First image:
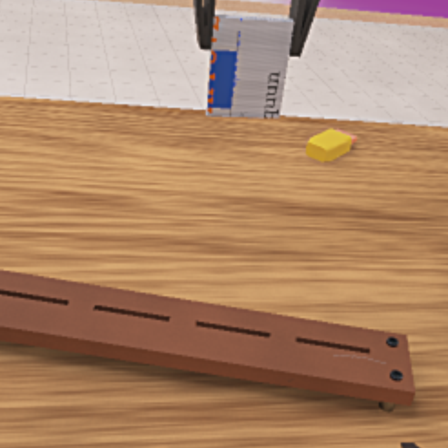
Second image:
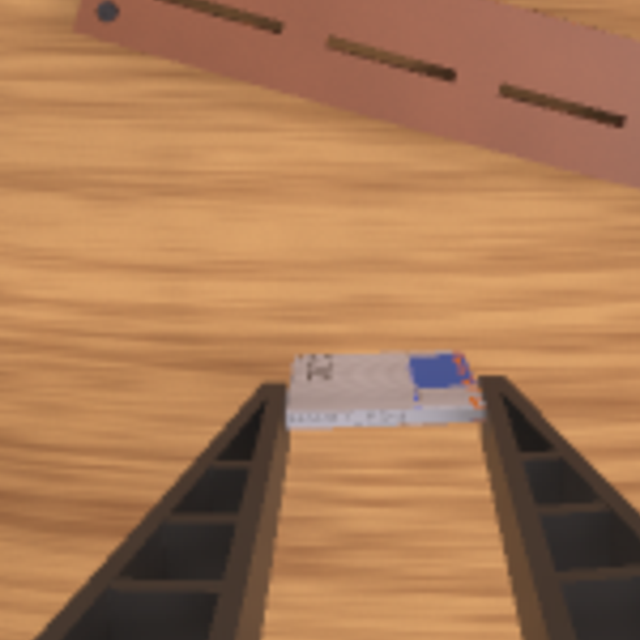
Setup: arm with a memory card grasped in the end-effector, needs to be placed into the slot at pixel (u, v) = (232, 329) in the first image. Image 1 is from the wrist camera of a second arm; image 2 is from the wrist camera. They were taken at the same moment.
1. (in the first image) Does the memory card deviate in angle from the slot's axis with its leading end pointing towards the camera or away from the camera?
away
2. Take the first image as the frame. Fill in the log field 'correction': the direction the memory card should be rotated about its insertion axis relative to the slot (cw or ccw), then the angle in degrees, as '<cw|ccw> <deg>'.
cw 17
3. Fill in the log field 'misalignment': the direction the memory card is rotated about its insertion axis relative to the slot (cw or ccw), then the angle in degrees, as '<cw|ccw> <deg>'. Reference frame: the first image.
ccw 17
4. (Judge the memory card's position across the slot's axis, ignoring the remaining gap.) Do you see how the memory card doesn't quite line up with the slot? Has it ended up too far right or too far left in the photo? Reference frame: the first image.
It's ended up too far left.
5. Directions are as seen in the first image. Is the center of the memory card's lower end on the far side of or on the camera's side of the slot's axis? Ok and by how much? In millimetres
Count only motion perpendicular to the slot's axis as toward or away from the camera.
far side, 37.9 mm
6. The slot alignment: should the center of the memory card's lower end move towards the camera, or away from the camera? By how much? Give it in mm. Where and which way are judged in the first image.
towards, 37.9 mm
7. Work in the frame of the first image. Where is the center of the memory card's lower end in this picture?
(242, 116)
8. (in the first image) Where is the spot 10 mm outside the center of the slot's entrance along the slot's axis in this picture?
(236, 304)
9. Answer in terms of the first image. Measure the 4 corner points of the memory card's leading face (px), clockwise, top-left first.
(205, 113), (278, 115), (279, 118), (206, 116)
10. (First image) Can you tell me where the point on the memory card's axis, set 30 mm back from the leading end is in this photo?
(253, 24)
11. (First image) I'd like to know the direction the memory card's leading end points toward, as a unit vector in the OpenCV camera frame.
[-0.14, 0.79, 0.60]
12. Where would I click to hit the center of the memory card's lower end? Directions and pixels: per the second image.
(378, 359)
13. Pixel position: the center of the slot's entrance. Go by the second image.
(391, 59)
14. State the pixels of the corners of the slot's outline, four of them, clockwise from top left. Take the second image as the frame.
(328, 34), (457, 70), (453, 83), (325, 47)
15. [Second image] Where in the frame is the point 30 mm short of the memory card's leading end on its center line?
(385, 413)
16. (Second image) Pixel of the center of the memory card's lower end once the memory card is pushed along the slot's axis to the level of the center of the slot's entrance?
(377, 263)
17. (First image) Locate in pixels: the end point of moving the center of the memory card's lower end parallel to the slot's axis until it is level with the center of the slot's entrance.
(225, 260)
